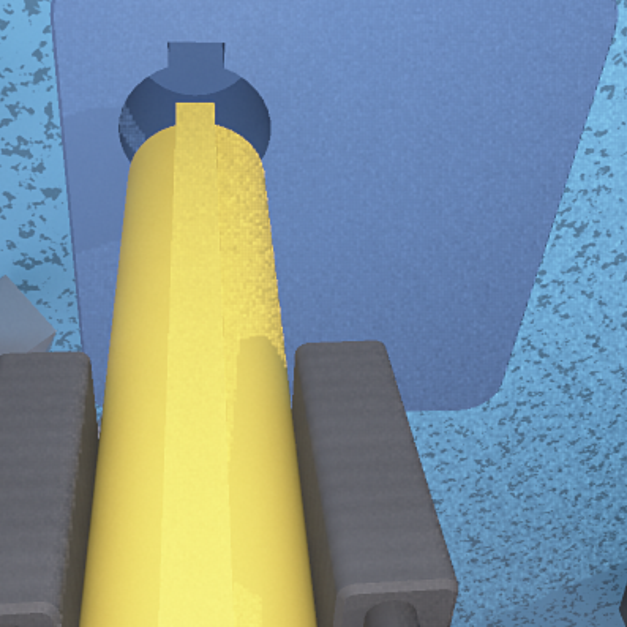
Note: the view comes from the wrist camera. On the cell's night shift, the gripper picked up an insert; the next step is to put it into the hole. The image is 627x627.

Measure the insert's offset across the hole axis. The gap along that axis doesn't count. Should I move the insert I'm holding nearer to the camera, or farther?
I should move it nearer.

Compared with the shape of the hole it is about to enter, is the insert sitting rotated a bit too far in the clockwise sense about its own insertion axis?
No

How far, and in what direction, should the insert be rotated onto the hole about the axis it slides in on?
2 degrees clockwise

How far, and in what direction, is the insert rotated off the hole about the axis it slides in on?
2 degrees counterclockwise
